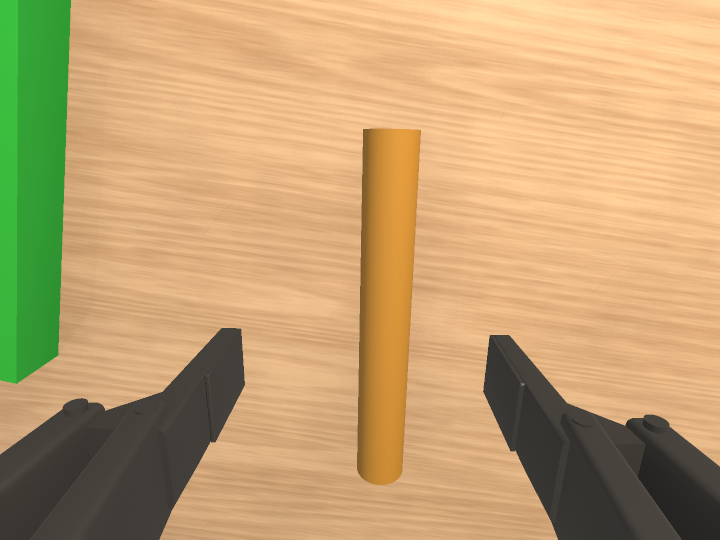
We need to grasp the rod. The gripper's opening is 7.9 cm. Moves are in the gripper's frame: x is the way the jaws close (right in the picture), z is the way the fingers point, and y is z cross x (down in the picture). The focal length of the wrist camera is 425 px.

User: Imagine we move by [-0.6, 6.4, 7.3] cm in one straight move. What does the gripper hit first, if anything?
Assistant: Nothing

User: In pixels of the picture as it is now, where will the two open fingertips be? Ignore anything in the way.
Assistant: [278, 399] and [426, 403]

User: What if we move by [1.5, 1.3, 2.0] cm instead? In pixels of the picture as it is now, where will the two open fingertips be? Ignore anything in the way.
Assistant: [300, 363] and [509, 369]

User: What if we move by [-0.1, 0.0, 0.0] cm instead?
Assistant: [240, 357] and [483, 363]

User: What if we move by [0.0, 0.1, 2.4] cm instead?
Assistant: [261, 329] and [469, 334]
